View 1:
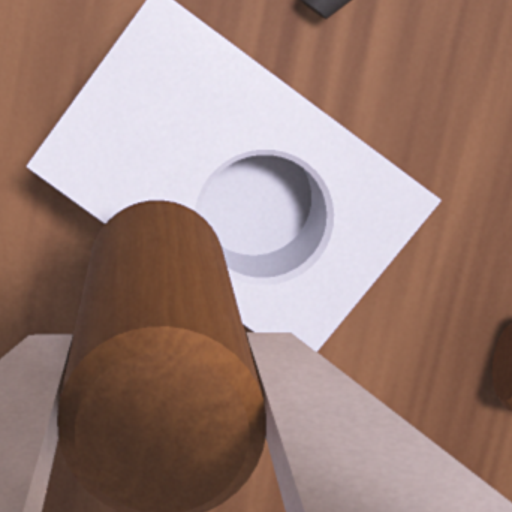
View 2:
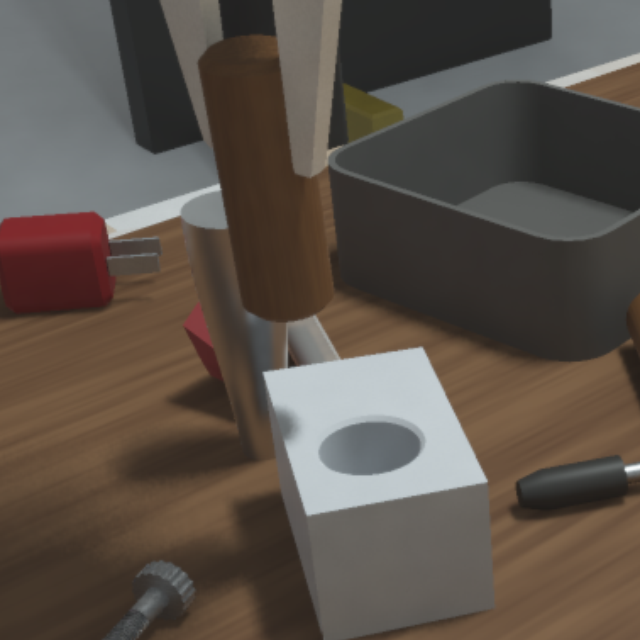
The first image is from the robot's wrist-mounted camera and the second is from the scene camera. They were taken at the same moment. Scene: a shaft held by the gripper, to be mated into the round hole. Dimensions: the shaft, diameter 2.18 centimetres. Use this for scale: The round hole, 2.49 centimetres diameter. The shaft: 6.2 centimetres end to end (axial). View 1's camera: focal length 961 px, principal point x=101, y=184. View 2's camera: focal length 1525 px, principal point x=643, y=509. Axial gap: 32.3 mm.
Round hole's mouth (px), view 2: x=369, y=444
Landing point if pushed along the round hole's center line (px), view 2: x=305, y=419
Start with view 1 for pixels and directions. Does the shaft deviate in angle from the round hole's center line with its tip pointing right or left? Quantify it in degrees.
Left, 0.3°
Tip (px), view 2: x=289, y=303
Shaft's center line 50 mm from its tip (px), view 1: x=160, y=387
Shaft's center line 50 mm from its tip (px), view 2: x=256, y=101
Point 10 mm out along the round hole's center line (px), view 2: x=365, y=409
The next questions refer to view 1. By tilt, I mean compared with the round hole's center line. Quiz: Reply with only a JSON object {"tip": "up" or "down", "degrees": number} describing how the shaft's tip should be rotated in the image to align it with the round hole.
{"tip": "down", "degrees": 2.1}
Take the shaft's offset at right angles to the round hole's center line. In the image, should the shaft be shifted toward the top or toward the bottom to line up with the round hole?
Toward the top
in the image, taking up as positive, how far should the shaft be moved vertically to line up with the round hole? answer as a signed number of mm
+0.7 mm
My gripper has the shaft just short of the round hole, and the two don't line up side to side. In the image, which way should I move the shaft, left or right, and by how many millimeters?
Right, 21.0 mm
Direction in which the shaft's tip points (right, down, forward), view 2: [0.01, 0.80, 0.60]
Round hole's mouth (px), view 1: x=263, y=218
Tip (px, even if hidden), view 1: x=157, y=261
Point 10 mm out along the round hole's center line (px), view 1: x=270, y=229
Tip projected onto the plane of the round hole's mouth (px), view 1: x=156, y=220
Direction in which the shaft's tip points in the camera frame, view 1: [0.05, -0.21, 0.98]
